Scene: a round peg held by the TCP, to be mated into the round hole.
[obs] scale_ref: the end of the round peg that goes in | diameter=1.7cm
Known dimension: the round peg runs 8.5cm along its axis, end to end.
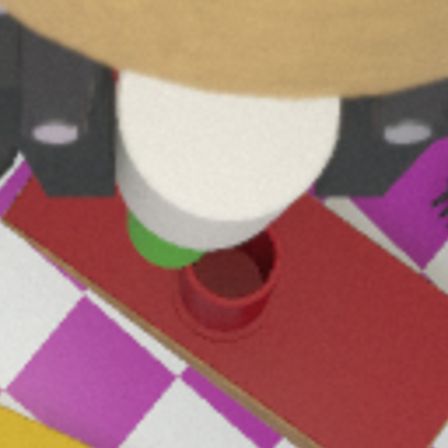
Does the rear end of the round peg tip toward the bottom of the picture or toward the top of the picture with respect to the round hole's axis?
down
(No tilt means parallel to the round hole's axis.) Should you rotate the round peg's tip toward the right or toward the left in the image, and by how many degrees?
Toward the right, 4°
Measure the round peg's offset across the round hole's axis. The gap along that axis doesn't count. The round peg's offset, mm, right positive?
-13 mm
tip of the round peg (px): [171, 221]
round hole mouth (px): [233, 254]
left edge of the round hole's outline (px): [191, 254]
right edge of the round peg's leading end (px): [216, 222]
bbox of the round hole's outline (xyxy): [191, 212, 274, 296]
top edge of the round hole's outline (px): [233, 212]
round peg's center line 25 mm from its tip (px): [183, 198]
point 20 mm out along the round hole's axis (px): [240, 228]
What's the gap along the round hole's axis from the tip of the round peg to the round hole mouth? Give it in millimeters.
Unclear when looking along the axis: probably 9 to 34 mm. A side view would help.
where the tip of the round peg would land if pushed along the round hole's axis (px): [170, 254]
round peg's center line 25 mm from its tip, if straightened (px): [173, 179]
